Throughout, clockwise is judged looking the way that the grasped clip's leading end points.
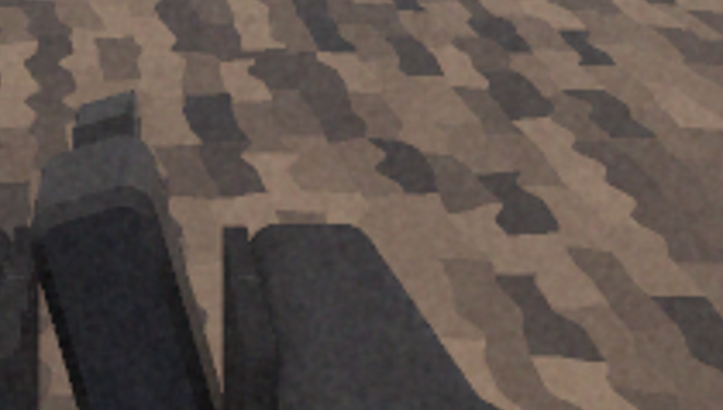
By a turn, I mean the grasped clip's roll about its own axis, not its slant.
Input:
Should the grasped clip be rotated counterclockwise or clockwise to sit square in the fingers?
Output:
Clockwise
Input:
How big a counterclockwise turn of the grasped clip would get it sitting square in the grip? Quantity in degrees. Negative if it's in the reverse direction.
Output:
-16
